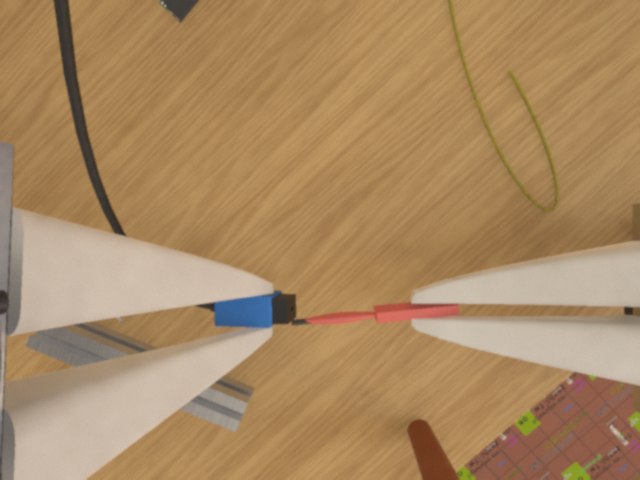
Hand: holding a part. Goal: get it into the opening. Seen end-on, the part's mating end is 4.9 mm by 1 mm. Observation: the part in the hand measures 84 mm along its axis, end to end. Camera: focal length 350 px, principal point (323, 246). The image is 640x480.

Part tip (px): (291, 322)
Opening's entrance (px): (292, 308)
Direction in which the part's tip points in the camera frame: [-0.99, 0.08, -0.07]
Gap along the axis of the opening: 1.5 mm
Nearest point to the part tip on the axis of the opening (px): (294, 308)
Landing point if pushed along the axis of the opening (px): (288, 322)

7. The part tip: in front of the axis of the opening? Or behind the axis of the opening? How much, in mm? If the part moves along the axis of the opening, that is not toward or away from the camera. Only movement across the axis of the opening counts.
5.2 mm in front

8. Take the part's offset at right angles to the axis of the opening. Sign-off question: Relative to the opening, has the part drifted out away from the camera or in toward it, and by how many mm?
In toward the camera, 5.2 mm

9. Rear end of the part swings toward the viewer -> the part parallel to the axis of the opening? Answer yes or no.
Yes

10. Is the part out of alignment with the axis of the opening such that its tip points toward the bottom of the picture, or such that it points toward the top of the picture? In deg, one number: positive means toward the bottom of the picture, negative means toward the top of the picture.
7

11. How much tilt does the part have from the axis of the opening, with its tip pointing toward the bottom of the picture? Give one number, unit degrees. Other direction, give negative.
7

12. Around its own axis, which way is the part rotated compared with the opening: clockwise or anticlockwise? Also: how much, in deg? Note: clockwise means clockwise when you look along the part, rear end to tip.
Hard to tell from this view: somewhere between 7° anticlockwise and 53° anticlockwise. I'd look again from closer, or from another side.
